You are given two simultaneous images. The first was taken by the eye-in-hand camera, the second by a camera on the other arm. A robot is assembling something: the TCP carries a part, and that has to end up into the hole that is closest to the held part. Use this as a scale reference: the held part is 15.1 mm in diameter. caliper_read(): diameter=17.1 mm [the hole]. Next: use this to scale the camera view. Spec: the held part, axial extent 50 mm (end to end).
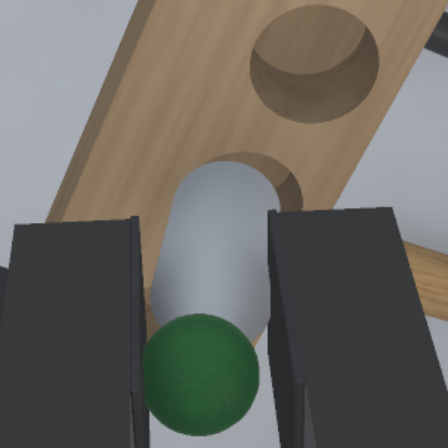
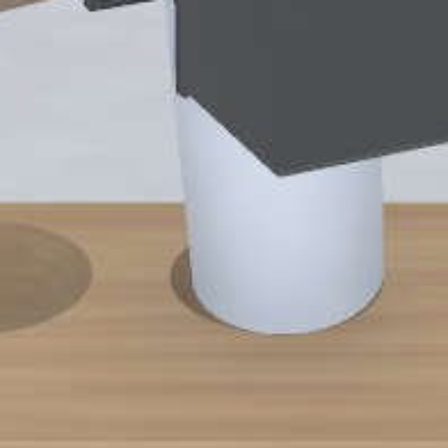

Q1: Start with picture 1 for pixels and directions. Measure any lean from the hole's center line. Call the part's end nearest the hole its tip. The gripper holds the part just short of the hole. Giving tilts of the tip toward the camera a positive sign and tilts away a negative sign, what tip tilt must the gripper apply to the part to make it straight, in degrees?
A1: +7°
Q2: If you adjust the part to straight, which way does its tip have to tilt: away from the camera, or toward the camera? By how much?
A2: Toward the camera, 7 degrees
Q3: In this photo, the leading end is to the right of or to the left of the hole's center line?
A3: Left
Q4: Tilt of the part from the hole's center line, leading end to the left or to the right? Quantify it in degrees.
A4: 5° right
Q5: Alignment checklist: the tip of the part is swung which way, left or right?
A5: right
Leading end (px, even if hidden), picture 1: (226, 209)
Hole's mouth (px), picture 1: (242, 204)
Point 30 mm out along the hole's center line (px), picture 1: (249, 332)
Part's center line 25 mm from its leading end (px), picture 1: (212, 294)
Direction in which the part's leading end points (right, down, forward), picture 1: [0.09, -0.47, 0.88]
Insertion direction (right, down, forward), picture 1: [0.00, -0.57, 0.82]
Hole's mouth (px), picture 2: (276, 275)
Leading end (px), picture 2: (288, 276)
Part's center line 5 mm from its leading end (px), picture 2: (285, 226)
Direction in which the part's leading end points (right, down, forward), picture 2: [0.05, 0.72, 0.69]
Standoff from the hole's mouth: 1.2 mm
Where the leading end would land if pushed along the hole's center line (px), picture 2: (287, 289)
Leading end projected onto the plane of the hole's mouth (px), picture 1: (226, 204)
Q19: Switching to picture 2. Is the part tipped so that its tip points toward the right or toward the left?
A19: Its tip points toward the right.
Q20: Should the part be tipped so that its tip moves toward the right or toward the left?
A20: Its tip should move toward the left.
